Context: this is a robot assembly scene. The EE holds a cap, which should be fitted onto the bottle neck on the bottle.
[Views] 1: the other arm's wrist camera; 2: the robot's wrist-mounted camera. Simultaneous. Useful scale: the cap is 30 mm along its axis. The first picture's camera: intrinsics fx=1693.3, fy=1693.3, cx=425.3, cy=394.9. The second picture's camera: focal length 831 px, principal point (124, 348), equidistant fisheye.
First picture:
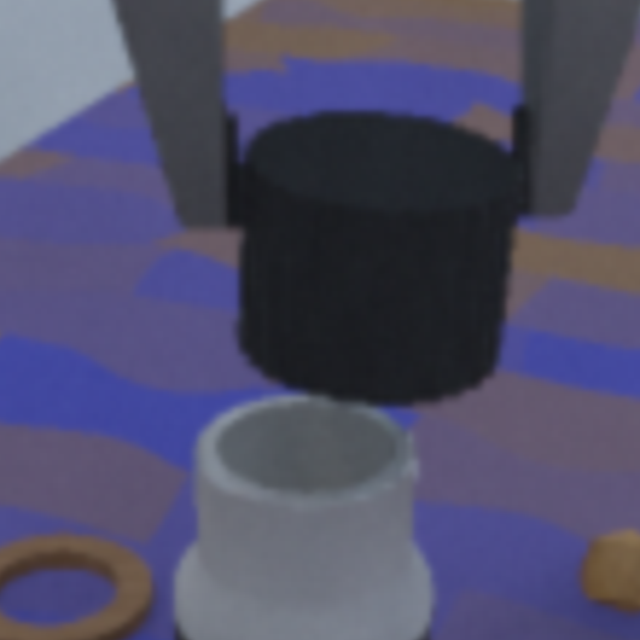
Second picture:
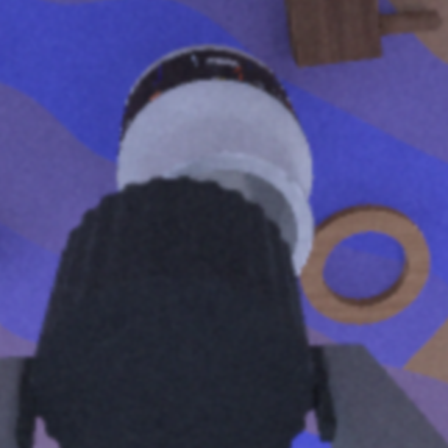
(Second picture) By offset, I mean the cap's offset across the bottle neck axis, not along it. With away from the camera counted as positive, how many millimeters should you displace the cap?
2.5 mm
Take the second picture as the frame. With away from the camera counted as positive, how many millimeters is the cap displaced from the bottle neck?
-2.5 mm
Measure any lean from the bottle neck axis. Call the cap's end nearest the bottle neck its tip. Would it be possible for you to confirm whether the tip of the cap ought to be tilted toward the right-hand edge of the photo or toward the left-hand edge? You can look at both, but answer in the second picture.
It ought to be tilted toward the left-hand edge.
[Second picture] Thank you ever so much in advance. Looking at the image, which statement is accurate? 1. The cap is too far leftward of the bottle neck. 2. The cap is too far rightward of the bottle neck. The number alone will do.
1
